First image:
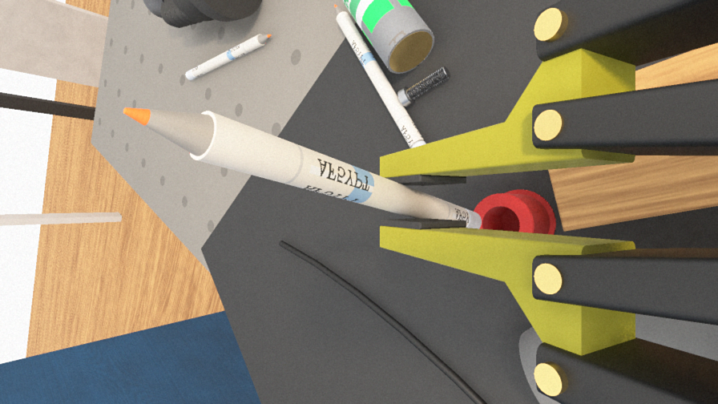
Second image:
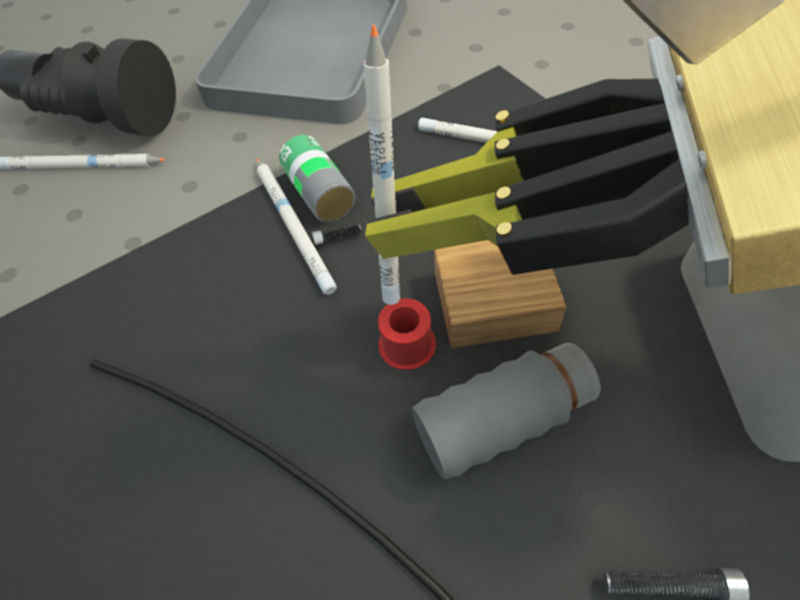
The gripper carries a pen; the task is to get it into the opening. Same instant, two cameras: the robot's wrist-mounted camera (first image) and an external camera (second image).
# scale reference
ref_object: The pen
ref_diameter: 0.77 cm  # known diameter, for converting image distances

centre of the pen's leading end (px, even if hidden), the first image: [472, 222]
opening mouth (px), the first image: [500, 224]
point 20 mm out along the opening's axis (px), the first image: [479, 227]
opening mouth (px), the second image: [404, 320]
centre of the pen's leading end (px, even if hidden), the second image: [391, 299]
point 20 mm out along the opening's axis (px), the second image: [401, 295]
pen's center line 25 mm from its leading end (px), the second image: [388, 257]
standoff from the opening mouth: 14.8 mm
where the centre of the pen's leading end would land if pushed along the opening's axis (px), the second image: [394, 317]
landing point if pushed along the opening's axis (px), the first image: [488, 220]

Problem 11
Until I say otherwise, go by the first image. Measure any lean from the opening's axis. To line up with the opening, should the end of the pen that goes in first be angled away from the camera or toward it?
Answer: toward

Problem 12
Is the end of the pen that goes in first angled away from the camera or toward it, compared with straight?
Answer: away

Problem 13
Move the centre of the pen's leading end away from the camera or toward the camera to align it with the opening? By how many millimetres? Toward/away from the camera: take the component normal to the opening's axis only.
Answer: 4.6 mm toward

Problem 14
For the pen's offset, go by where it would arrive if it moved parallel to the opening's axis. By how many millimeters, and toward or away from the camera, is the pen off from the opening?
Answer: 4.6 mm away from the camera.

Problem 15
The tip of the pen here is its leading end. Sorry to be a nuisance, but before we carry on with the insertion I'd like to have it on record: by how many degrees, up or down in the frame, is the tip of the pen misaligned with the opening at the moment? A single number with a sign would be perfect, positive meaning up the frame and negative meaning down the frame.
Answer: -9.2°

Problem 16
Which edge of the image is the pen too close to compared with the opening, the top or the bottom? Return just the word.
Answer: top

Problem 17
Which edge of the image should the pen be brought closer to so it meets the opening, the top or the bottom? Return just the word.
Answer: bottom
